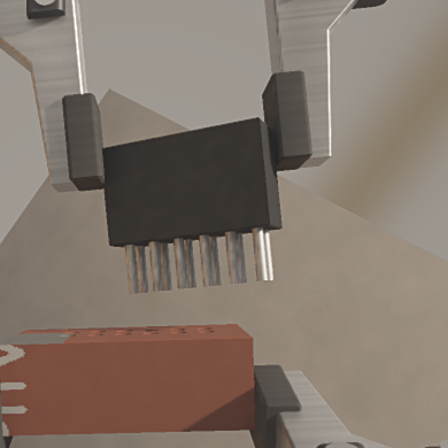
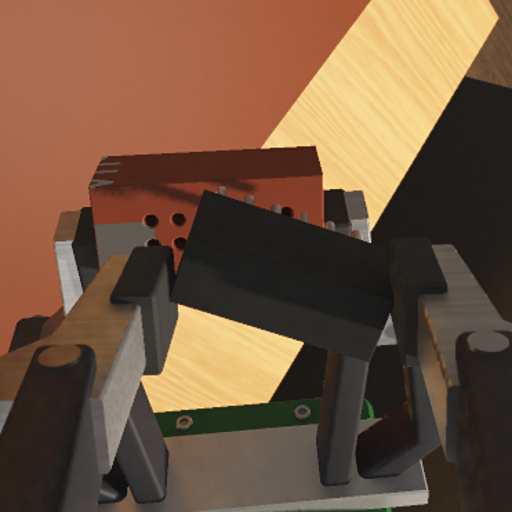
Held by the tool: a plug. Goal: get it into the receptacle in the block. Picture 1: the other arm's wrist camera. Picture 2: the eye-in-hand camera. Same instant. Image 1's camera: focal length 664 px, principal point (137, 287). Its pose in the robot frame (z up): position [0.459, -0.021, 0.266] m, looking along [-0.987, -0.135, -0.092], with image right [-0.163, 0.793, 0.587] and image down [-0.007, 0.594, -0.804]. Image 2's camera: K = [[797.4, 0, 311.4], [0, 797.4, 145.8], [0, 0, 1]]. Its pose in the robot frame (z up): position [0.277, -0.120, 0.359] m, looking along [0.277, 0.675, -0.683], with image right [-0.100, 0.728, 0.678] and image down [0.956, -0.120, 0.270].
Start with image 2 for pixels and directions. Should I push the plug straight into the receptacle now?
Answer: Not yet. Swing the plug's rear end 4 degrees to the right and 3 degrees further from the camera, pivoting on its leading end. Roll it 21 degrees anticlockwise, as seen from its rear end. Move the plug 12.1 mm to the left and 4.1 mm further from the camera. Then push it straight in.
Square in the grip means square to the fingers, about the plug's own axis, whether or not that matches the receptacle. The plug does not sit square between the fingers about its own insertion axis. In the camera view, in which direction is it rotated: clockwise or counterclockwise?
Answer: Clockwise
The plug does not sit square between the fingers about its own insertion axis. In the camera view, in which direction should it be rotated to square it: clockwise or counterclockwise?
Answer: Counterclockwise
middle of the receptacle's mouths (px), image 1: (137, 332)
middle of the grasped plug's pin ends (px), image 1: (199, 287)
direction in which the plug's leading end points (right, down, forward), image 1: [0.09, 1.00, -0.02]
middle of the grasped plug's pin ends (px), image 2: (284, 225)
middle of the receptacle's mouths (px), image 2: (219, 229)
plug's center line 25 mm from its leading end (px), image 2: (282, 288)
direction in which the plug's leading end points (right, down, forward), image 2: [-0.02, -0.28, 0.96]
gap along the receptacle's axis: 7.9 mm
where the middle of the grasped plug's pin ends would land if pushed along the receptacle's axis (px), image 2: (282, 207)
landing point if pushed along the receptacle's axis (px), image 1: (201, 328)
